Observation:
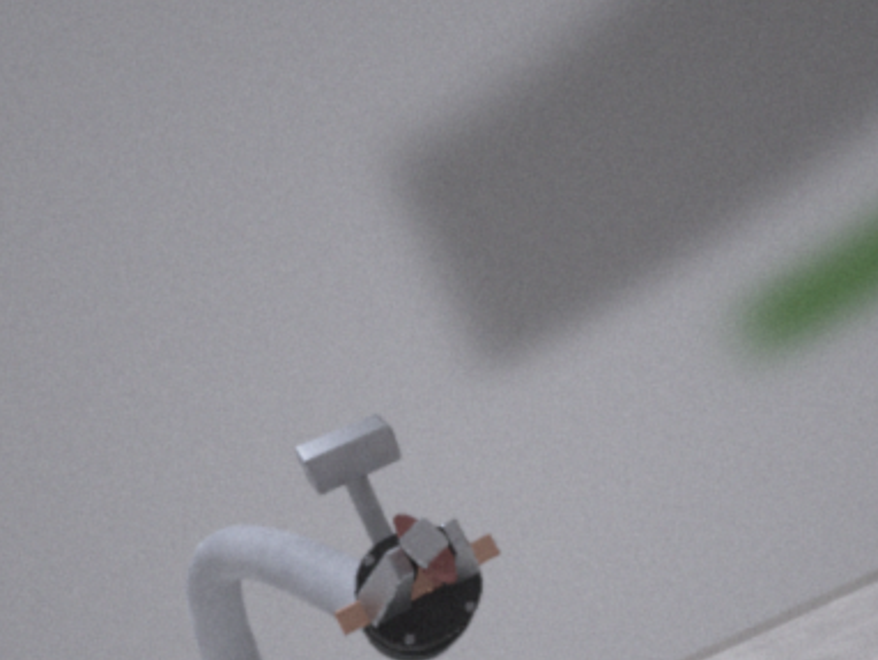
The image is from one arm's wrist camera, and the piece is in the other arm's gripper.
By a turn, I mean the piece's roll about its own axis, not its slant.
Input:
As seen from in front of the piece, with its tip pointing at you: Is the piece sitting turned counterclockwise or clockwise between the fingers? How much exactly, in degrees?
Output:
17° counterclockwise

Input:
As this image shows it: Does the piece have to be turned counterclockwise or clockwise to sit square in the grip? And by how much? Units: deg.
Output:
17° clockwise
